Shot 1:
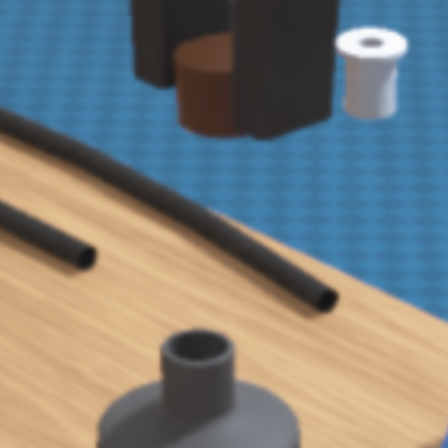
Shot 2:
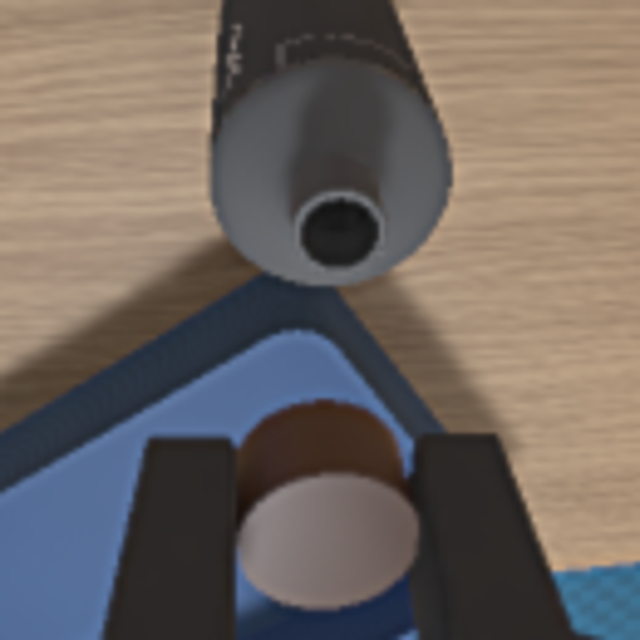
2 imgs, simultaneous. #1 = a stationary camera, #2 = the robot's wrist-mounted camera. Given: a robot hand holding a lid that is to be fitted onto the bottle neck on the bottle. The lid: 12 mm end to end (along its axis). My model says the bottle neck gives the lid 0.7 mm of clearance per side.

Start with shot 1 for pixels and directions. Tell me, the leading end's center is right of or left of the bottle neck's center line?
right

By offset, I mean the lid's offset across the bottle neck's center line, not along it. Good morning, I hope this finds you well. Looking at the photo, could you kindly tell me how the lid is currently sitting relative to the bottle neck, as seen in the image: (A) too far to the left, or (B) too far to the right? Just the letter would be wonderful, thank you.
B

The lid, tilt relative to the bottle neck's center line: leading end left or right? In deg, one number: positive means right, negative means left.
+2

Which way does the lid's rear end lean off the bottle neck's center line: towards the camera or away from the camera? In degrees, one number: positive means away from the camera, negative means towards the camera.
+2

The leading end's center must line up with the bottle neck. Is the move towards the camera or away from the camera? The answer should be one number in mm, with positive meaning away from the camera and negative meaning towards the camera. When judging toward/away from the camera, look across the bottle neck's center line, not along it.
+2

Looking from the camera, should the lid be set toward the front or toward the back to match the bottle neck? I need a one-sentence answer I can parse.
It should be set toward the back.

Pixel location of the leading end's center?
(229, 118)

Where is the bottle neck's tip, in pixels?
(198, 346)

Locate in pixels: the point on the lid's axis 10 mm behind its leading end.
(227, 63)

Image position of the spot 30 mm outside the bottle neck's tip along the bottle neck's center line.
(196, 193)

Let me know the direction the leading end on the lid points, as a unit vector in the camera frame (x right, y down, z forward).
[0.01, 0.91, 0.41]

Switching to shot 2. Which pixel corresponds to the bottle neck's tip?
(339, 233)

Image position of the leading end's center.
(317, 466)

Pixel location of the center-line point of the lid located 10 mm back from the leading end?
(327, 531)

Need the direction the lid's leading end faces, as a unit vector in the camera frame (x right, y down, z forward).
[-0.05, -0.47, 0.88]

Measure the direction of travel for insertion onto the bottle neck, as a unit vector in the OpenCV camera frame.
[0.00, -0.48, 0.88]

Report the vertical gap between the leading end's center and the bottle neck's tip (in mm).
45

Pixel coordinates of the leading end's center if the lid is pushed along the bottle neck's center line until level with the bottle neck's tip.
(299, 252)

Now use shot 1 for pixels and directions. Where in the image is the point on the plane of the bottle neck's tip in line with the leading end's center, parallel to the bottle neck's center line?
(229, 352)
